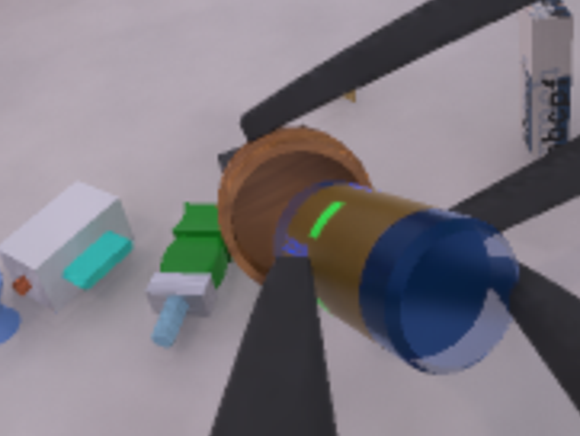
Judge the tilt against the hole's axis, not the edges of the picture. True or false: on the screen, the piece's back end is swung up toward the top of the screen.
True
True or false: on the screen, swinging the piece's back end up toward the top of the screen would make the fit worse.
True
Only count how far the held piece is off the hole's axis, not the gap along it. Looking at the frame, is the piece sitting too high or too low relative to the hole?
Too low
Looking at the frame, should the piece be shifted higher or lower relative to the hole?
Higher
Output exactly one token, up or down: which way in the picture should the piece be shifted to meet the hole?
up
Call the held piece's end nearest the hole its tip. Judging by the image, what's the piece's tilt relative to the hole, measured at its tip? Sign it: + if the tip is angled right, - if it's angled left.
-17°
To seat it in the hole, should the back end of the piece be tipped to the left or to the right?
left
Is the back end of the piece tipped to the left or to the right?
right
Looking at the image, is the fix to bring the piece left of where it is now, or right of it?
The fix is to bring it left.
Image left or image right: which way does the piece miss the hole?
Image right
